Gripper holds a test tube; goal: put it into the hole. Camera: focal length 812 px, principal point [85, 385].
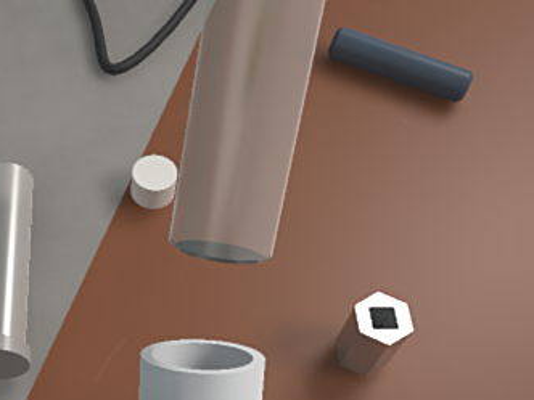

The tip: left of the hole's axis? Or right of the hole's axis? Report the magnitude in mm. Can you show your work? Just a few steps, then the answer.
Tip at [219, 251], hole at [202, 355]
Gap along the axis ≈ 21.8 mm
Pushed straight in, it lands at [212, 358]
Its miss has a component of 10.8 px right
Scale that way ≈ 4.94 px/mm
Offset = 10.8 / 4.94 = 2.2 mm
So: right, 2.2 mm
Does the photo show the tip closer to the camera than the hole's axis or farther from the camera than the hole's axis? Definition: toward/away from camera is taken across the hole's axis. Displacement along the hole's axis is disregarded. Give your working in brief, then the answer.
Tip at [219, 251], hole at [202, 355]
Gap along the axis ≈ 21.8 mm
Pushed straight in, it lands at [212, 358]
Its miss has a component of 2.9 px closer to the camera
Scale that way ≈ 1.33 px/mm
Offset = 2.9 / 1.33 = 2.2 mm
So: closer
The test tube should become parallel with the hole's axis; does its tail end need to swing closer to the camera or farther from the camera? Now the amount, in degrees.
farther, 4°
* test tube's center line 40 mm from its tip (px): [259, 29]
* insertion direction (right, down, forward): [-0.01, 0.95, 0.31]
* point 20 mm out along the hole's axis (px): [207, 258]
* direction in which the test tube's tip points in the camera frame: [-0.12, 0.92, 0.38]
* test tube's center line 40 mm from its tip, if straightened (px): [232, 29]
